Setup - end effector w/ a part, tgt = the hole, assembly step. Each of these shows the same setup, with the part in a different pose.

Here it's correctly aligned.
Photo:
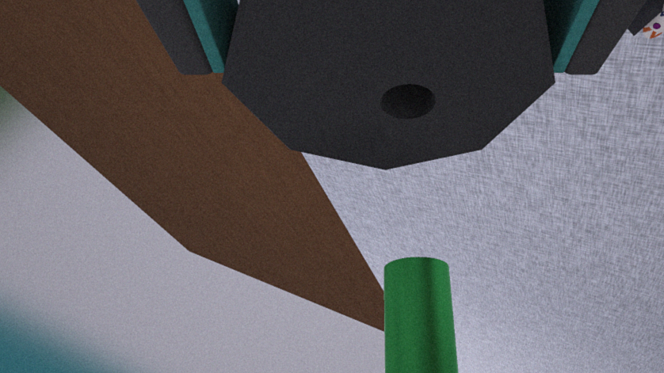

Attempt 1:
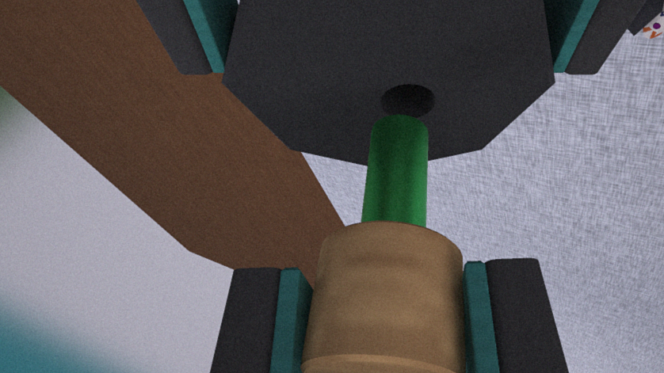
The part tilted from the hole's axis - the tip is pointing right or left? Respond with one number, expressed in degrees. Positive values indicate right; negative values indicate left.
5
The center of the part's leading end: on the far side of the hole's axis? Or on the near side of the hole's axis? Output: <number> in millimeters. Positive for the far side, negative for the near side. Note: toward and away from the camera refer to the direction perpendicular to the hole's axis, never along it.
-2.6
